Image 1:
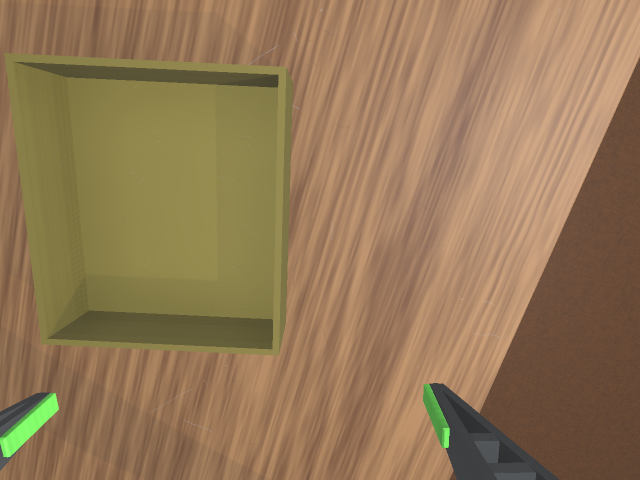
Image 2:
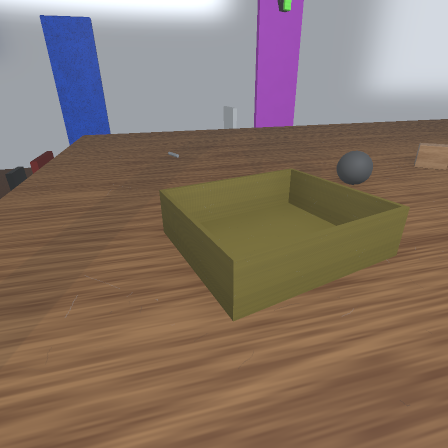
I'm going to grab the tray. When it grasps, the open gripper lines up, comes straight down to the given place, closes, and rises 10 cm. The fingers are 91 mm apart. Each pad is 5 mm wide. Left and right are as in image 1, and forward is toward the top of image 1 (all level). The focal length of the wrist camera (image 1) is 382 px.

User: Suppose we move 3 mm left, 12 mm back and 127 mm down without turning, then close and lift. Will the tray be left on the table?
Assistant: Yes

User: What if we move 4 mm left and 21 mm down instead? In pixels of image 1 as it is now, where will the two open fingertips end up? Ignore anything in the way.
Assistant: (90, 356) and (390, 349)

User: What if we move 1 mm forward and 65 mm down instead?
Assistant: (163, 299) and (383, 293)

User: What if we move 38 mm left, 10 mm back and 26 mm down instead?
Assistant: (2, 376) and (282, 369)

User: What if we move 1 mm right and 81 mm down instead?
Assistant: (181, 287) and (380, 282)

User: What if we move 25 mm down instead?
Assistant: (111, 350) and (402, 343)

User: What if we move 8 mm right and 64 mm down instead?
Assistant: (180, 302) and (401, 296)
